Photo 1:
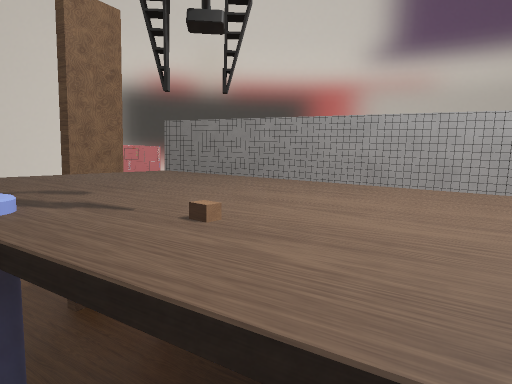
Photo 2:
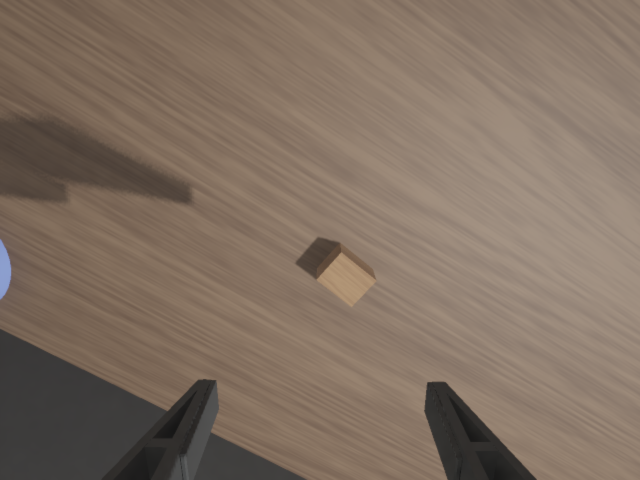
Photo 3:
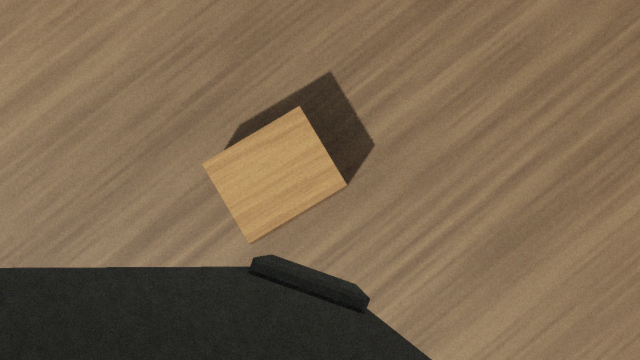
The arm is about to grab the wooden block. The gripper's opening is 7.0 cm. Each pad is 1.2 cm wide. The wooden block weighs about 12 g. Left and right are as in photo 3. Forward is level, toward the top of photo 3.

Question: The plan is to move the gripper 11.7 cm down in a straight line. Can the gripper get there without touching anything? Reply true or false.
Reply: true
